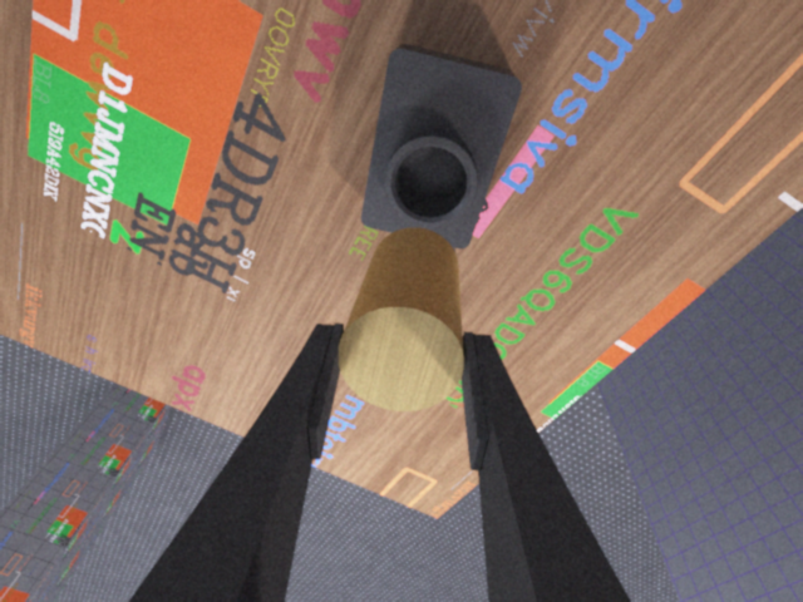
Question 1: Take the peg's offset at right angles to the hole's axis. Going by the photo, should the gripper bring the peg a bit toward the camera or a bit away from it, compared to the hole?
A bit toward the camera, 9 mm.

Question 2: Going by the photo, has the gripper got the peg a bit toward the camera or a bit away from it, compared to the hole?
A bit away from the camera, 9 mm.

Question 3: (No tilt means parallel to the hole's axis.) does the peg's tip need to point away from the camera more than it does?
no

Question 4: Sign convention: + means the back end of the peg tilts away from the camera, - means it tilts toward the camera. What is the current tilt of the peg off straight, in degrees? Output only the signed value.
-5

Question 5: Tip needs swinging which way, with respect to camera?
Toward the camera.

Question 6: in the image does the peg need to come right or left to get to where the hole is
right

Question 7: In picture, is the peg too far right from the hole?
No

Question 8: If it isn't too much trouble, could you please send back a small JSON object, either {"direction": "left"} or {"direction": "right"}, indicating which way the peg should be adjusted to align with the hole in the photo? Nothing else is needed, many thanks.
{"direction": "right"}
